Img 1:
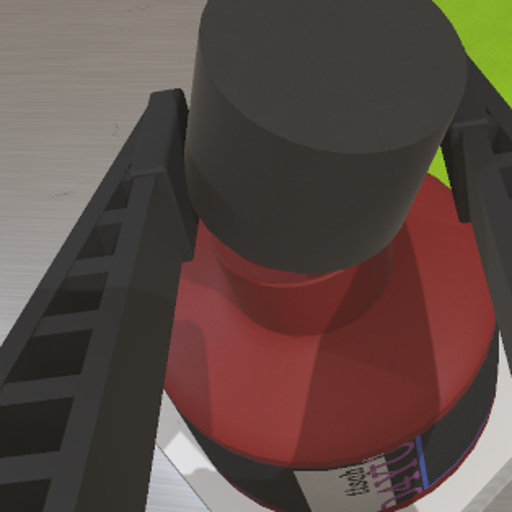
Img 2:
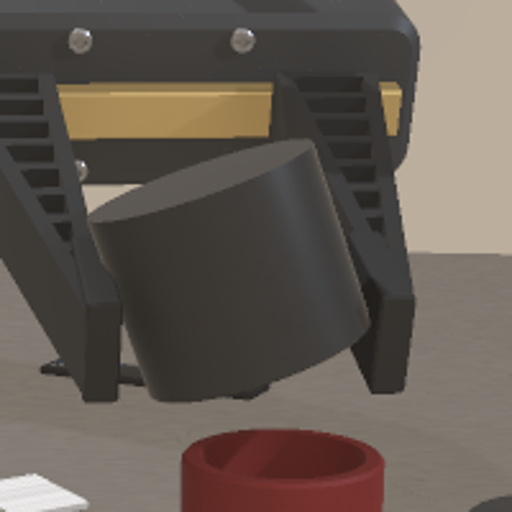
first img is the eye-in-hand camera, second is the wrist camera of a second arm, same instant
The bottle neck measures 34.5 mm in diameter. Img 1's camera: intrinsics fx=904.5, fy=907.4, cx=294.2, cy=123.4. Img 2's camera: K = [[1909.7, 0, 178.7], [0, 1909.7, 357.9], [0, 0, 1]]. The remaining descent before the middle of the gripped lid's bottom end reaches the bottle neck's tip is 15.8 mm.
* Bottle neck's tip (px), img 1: (293, 205)
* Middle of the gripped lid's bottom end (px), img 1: (298, 172)
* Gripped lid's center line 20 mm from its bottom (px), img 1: (319, 97)
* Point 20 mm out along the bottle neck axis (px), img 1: (273, 137)
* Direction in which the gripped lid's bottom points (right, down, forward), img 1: [-0.17, 0.62, 0.76]
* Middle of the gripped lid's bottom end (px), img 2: (259, 357)
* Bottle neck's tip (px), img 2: (282, 454)
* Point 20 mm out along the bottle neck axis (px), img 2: (285, 339)
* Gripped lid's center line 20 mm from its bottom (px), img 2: (222, 247)
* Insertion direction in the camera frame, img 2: [-0.01, 0.97, 0.23]
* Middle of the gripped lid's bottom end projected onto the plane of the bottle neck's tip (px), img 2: (257, 447)
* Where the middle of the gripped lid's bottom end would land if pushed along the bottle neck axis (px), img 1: (312, 225)
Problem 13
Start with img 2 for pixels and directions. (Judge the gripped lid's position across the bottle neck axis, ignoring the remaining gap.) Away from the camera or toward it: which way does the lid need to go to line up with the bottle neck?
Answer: toward
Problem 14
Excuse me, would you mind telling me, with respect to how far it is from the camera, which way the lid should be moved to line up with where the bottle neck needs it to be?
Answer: Nearer the camera
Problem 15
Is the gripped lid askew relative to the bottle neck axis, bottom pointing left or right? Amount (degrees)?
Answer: 19° right
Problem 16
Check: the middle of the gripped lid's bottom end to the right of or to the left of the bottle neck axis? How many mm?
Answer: 4.3 mm left
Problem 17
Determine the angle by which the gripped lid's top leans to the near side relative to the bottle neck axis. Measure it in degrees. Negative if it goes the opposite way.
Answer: 1
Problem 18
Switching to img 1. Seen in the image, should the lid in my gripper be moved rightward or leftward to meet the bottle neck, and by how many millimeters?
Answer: Leftward, 2.4 mm
